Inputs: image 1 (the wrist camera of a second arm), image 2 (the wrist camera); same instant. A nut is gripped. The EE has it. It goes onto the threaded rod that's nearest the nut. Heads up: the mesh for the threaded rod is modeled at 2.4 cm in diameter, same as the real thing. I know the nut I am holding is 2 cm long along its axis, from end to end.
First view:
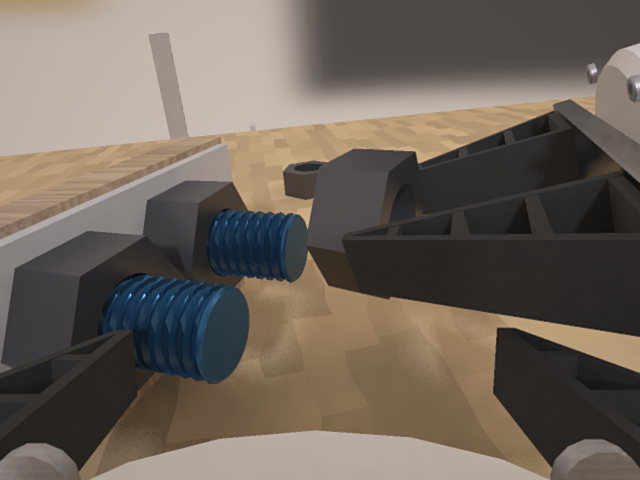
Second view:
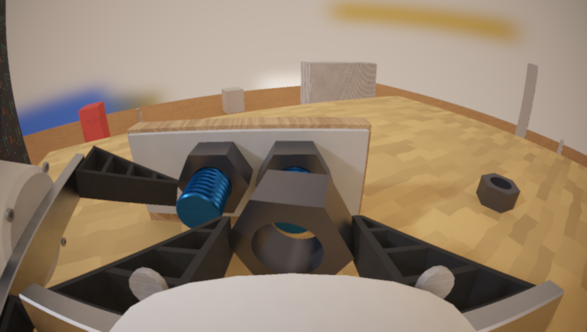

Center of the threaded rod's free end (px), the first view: [297, 248]
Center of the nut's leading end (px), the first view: [340, 216]
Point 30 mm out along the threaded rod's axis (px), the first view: [386, 255]
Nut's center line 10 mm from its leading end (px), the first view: [369, 220]
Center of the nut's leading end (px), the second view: [297, 215]
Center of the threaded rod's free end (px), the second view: [295, 216]
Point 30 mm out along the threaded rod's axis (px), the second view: [296, 263]
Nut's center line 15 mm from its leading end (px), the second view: [290, 240]
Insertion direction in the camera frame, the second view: [0.00, -0.42, 0.91]
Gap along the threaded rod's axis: 15 mm
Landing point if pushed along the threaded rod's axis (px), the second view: [296, 194]
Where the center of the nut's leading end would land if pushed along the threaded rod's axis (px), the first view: [294, 214]

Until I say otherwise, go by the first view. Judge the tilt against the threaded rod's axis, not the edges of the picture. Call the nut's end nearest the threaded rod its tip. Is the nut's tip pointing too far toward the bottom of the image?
No

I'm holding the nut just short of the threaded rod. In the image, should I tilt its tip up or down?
Down

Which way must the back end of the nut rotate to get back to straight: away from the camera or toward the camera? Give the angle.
Away from the camera, 10°

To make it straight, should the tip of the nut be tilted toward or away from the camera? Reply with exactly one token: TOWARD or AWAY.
TOWARD

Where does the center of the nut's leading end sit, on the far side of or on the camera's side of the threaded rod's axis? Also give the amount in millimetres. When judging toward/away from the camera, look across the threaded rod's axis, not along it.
5 mm to the camera's side

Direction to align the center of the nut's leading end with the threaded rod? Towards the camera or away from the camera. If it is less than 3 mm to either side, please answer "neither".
Away
